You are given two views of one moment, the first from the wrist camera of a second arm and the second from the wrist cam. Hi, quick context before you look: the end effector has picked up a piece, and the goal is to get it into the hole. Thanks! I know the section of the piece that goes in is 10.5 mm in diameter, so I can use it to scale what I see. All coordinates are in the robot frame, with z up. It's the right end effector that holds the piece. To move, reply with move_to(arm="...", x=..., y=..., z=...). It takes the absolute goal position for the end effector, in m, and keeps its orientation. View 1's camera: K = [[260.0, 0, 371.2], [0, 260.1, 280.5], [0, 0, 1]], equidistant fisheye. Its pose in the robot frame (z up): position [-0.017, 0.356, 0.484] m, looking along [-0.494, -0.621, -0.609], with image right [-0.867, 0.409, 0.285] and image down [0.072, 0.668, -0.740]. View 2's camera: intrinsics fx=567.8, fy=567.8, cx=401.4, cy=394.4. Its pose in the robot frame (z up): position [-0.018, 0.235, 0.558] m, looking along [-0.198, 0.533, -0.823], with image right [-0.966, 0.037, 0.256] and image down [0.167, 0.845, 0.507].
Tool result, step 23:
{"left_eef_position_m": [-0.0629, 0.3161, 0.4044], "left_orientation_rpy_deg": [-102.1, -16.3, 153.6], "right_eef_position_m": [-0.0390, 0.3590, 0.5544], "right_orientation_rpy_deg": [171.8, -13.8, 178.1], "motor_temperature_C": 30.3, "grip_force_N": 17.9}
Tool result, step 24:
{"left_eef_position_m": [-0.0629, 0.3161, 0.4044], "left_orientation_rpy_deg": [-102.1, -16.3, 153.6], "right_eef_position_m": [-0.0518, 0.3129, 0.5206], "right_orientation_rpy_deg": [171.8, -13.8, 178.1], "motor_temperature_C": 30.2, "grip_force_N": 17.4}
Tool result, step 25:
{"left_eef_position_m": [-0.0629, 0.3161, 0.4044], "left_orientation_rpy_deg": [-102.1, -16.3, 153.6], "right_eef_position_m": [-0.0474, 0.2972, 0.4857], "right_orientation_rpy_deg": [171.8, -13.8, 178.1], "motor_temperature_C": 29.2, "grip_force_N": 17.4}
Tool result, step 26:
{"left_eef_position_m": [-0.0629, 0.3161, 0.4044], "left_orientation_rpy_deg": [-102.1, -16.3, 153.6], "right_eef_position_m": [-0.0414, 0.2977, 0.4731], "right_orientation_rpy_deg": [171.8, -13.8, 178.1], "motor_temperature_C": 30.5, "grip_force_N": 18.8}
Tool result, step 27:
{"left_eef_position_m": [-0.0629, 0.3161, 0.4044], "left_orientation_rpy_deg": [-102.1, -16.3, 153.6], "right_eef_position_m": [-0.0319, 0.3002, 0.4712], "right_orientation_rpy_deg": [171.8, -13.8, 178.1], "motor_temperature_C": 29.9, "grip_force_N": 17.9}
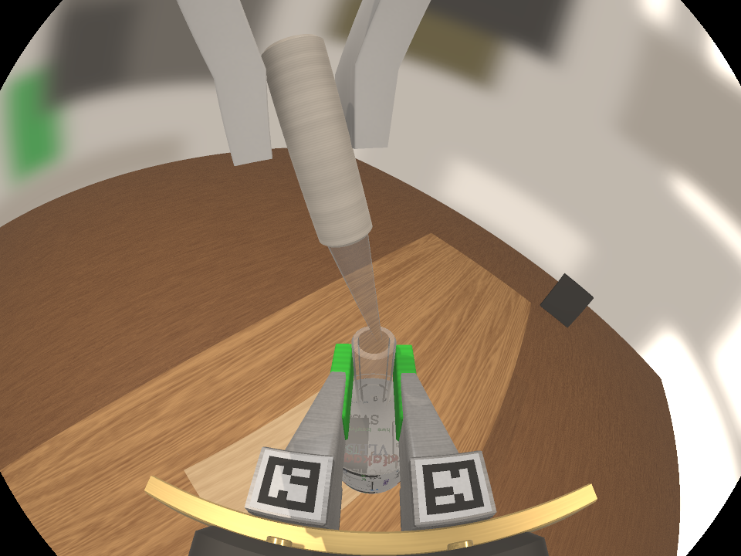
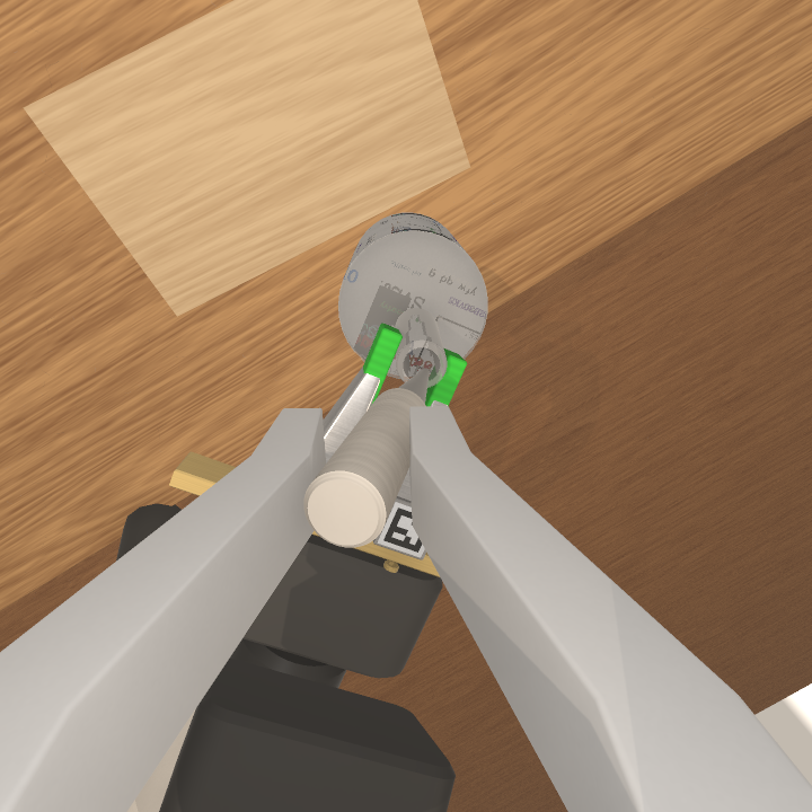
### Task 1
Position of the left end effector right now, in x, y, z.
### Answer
[-0.0629, 0.3161, 0.4044]
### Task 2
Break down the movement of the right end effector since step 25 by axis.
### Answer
[0.0155, 0.0030, -0.0145]
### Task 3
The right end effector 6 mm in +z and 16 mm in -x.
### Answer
move_to(arm="right", x=-0.0479, y=0.3002, z=0.4772)
